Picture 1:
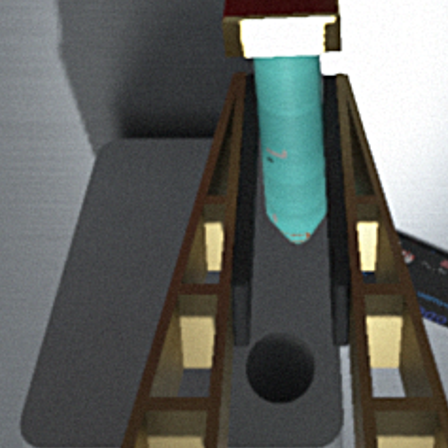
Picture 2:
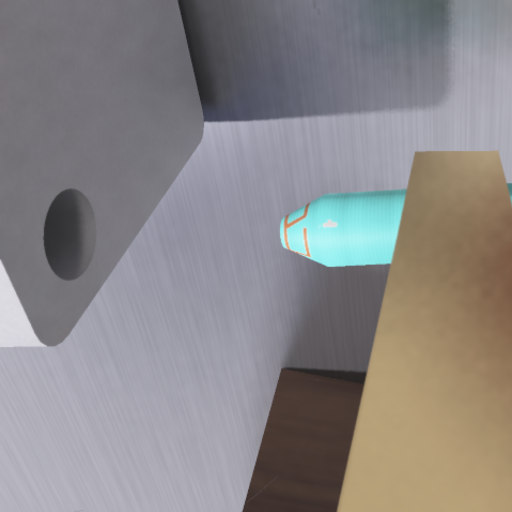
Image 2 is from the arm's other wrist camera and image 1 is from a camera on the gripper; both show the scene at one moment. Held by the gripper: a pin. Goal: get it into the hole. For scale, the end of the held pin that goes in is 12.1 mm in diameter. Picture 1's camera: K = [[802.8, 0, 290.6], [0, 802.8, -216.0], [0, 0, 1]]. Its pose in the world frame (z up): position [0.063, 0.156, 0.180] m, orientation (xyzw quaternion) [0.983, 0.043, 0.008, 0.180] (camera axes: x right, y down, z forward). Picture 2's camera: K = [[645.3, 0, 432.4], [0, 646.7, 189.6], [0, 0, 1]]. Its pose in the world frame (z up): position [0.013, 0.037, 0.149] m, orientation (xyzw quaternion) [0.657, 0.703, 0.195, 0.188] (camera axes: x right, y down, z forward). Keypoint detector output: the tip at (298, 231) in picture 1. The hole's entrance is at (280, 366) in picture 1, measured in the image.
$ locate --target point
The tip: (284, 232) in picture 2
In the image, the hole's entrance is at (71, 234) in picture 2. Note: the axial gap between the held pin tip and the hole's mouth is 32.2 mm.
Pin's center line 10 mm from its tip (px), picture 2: (344, 229)
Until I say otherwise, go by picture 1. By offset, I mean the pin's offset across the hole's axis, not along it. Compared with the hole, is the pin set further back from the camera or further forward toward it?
Further back
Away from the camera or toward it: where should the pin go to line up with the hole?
Toward it
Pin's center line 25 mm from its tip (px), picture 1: (292, 133)
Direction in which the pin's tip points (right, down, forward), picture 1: [0.05, 0.93, 0.35]
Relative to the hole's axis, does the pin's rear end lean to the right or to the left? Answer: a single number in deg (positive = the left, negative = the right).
2.9
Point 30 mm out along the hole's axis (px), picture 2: (261, 231)
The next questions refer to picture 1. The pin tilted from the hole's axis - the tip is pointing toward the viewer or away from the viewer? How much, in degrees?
Away, 0.1 degrees
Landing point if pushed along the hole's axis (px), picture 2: (93, 235)
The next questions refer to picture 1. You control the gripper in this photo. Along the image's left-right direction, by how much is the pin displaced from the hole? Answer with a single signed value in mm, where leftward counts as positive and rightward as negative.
-3.7 mm
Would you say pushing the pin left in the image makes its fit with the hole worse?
No
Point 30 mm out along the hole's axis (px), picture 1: (279, 261)
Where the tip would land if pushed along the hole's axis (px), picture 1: (297, 342)
